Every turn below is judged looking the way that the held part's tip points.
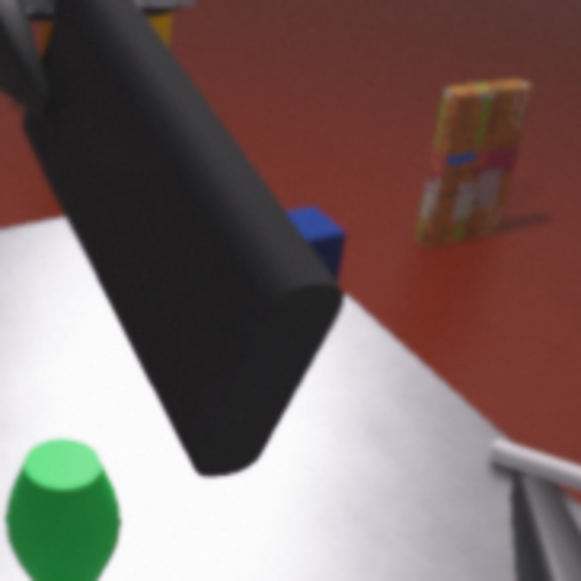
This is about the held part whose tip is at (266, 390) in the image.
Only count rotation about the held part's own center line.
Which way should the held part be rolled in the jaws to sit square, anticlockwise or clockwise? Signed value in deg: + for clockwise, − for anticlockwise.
12
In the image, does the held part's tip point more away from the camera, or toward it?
Toward
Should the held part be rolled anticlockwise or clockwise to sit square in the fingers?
Clockwise
